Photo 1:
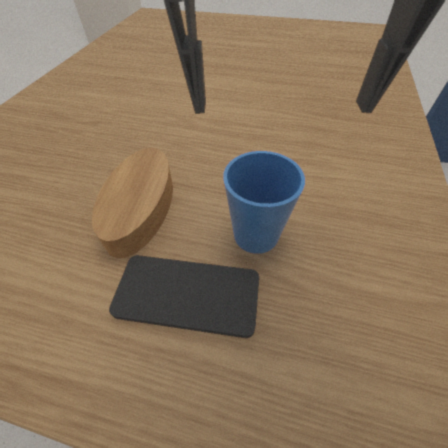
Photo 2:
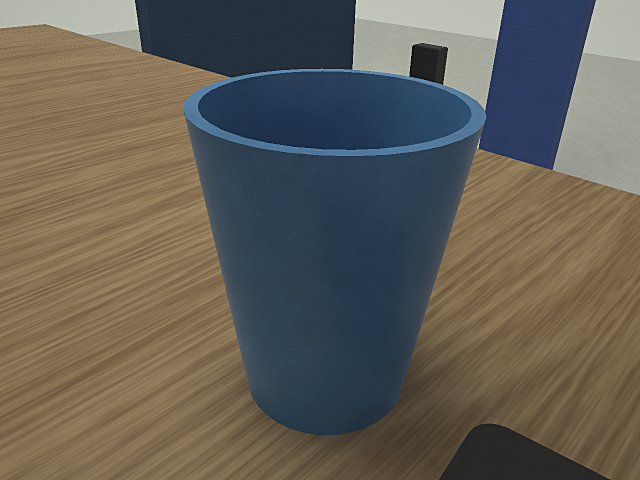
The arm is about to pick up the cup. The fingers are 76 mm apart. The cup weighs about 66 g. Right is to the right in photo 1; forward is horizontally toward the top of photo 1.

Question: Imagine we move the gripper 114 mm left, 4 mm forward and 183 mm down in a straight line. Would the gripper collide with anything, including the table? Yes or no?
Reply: No
